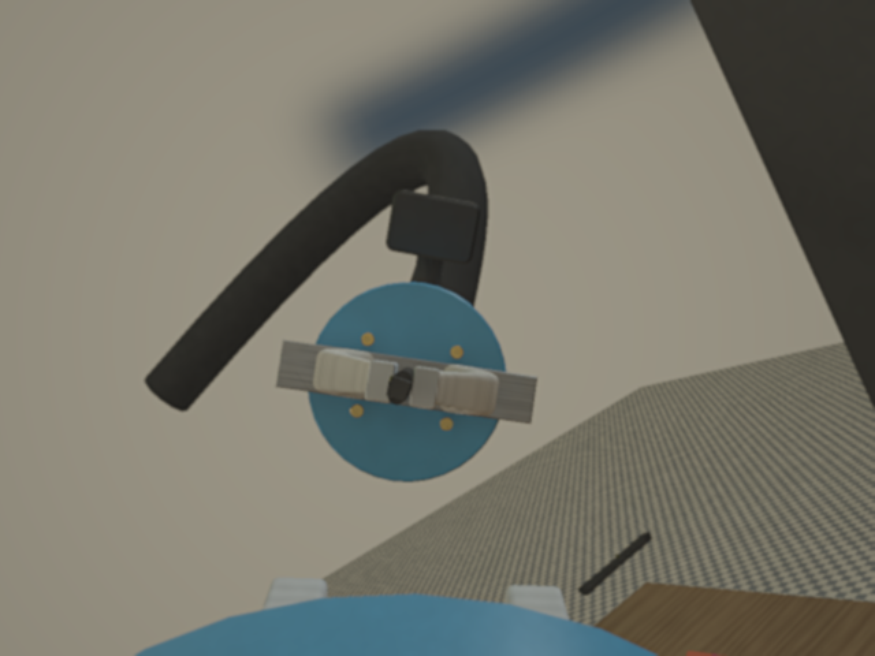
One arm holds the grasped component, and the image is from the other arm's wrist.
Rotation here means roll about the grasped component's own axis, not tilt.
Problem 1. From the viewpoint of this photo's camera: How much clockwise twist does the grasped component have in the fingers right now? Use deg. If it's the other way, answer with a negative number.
+11.7
